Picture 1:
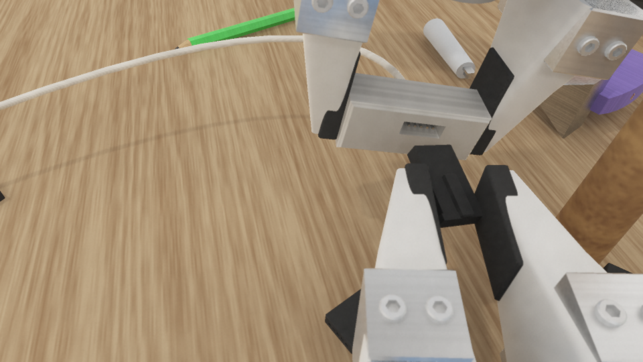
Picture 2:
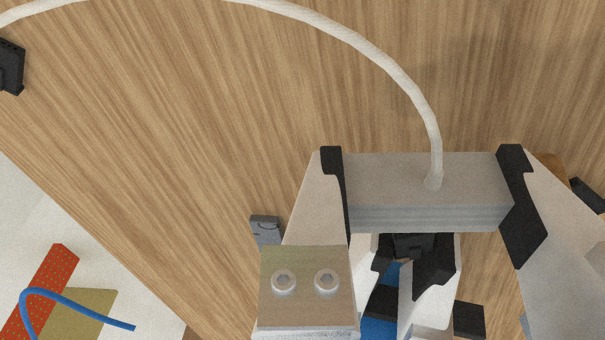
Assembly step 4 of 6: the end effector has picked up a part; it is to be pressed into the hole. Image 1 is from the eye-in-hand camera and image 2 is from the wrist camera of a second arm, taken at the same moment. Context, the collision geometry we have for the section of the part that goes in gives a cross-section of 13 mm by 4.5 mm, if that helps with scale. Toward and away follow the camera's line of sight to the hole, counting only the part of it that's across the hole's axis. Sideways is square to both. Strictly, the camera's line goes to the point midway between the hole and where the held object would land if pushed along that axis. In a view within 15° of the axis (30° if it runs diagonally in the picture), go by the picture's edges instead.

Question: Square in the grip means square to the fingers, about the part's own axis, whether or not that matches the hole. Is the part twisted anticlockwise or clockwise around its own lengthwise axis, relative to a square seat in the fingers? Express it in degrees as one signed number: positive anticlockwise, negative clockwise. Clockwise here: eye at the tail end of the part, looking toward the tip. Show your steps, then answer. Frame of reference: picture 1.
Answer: Across its tip, its midline runs from (410, 149) to (446, 148)
Square in the fingers, that would run from (407, 153) to (449, 144)
So it's rolled about 19° clockwise
Final answer: -19

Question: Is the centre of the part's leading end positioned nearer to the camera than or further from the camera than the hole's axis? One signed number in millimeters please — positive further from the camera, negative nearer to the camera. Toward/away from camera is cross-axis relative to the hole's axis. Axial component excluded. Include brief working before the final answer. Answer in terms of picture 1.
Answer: Picture 1: tip at (428, 148), hole at (422, 130)
Picture 2: tip at (413, 230), hole at (419, 215)
Let g be the gap along the axis, d the offset away from picture 1's camera, and s the offset to the right in picture 1
s ≈ 0.0 mm
In picture 1 it looks 5.8 mm out along the axis: 0.69 g + 0.72 d = 5.8
In picture 2 it looks 5.1 mm out along the axis: 0.58 g - 0.81 d + 0.09 s = 5.1
Solving: g = 8.6 mm, d = -0.2 mm
Final answer: -0.2

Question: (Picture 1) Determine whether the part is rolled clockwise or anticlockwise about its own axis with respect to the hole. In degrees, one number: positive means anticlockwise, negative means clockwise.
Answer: -5

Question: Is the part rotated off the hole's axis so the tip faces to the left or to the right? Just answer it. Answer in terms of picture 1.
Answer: Left

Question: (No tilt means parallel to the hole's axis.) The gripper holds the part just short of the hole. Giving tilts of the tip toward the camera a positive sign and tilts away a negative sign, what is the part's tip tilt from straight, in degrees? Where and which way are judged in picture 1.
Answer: +17°
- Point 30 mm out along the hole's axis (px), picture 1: (448, 206)
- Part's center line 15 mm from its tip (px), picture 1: (448, 193)
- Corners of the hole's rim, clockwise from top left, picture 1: (404, 121), (445, 126), (439, 138), (398, 134)
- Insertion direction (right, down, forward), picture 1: [-0.07, -0.74, 0.67]
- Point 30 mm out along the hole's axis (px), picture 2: (400, 259)
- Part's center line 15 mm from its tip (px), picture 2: (412, 243)
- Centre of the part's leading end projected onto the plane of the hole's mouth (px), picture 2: (418, 215)
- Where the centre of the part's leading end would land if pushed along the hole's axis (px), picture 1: (422, 129)
